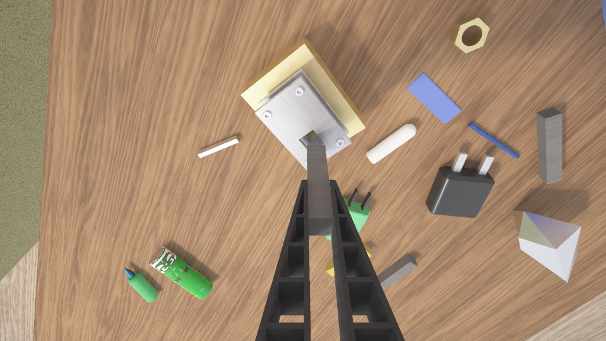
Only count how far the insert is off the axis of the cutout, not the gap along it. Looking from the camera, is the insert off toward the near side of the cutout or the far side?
Far side

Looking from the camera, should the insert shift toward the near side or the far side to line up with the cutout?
Near side

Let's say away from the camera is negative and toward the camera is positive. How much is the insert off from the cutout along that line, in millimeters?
-4 mm

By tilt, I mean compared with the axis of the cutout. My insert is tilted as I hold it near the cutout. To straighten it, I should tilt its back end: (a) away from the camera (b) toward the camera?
b

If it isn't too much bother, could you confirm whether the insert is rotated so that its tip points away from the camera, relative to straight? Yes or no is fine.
No

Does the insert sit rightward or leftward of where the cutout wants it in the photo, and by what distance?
Rightward, 3 mm

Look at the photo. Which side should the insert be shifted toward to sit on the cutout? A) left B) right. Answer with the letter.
A
